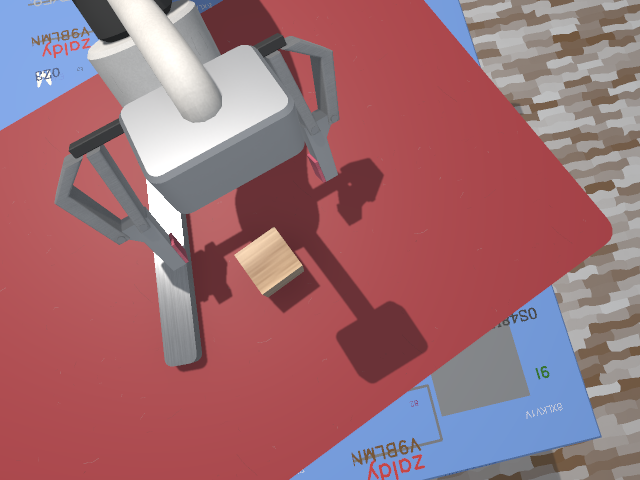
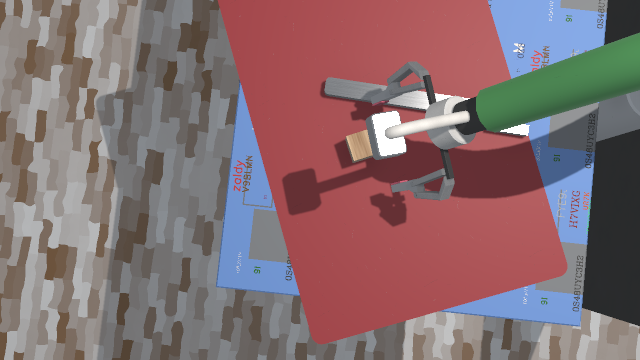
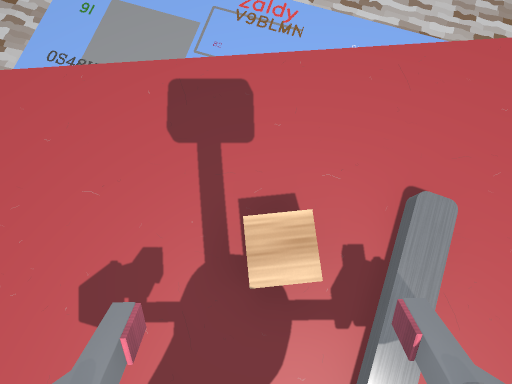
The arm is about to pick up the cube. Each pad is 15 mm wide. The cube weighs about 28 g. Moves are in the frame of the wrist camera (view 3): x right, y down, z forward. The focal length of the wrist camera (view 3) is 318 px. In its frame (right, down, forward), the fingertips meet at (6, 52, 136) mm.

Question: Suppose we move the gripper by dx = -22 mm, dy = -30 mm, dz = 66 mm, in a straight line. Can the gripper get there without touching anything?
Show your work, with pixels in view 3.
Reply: Path of the gripper's tip: (268, 313) to (230, 226)
Height above the table: 53 mm to -4 mm
After 64 mm, a finger hits the table at (341, 244).
Answer: No.
